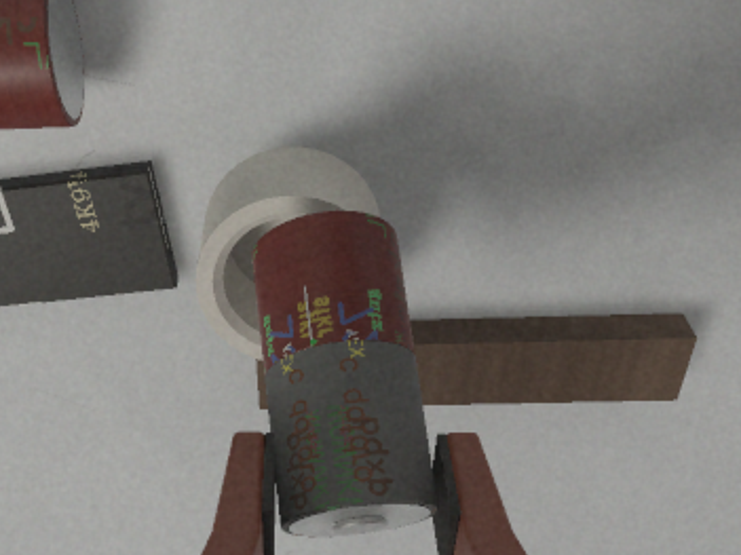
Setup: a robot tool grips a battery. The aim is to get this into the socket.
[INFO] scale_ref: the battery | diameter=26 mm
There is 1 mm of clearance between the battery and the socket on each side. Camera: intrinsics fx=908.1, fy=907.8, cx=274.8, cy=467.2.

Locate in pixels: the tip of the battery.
[324, 248]

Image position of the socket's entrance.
[291, 286]

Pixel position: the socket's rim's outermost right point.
[361, 284]

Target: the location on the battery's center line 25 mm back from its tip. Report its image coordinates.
[341, 379]

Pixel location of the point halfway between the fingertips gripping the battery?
[353, 463]

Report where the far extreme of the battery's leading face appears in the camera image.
[319, 281]

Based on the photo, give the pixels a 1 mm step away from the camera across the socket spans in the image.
4.3

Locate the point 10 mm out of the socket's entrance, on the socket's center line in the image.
[291, 313]

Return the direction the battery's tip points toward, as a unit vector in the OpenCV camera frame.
[-0.10, -0.96, 0.26]

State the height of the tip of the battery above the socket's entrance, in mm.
13.8

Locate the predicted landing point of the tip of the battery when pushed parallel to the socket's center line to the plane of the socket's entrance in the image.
[322, 212]

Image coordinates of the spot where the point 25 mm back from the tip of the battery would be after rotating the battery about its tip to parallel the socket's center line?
[327, 325]

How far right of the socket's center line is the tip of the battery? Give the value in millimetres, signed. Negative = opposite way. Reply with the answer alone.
6.2

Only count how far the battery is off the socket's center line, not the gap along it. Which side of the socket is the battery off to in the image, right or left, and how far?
Right, 6.2 mm

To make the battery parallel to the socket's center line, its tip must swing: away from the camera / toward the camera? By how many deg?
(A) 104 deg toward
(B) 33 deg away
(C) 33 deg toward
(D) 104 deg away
B

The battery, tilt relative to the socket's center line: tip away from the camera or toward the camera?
toward

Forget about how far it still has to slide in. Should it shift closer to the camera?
No

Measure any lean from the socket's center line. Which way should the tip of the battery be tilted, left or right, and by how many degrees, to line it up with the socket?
Right, 6 degrees

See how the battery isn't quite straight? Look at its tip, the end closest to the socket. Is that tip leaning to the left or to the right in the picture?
Left
